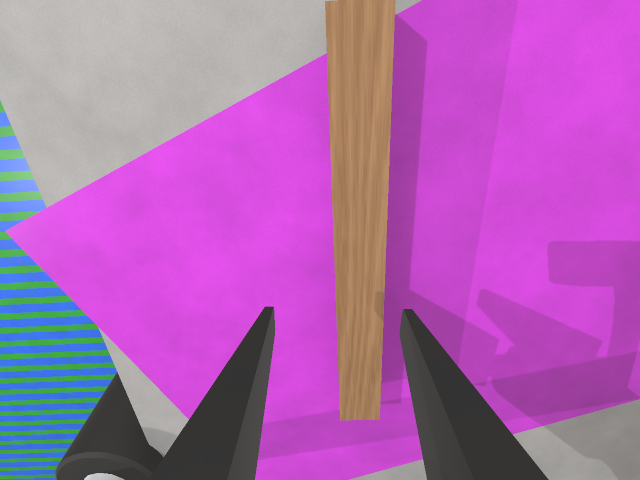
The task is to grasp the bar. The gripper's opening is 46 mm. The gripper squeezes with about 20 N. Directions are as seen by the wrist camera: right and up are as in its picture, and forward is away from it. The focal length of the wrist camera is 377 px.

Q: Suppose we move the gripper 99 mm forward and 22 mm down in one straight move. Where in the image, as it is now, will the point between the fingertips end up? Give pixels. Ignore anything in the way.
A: (330, 321)

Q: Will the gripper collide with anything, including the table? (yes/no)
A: yes

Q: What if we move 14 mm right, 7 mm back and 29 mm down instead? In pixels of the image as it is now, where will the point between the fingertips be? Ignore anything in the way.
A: (378, 408)

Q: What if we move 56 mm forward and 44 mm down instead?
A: (332, 383)

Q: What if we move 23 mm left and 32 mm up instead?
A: (275, 231)

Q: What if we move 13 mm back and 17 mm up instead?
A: (339, 277)

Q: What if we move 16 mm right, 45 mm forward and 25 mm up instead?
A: (365, 249)

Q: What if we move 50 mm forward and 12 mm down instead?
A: (333, 323)

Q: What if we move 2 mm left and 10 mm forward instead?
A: (332, 314)
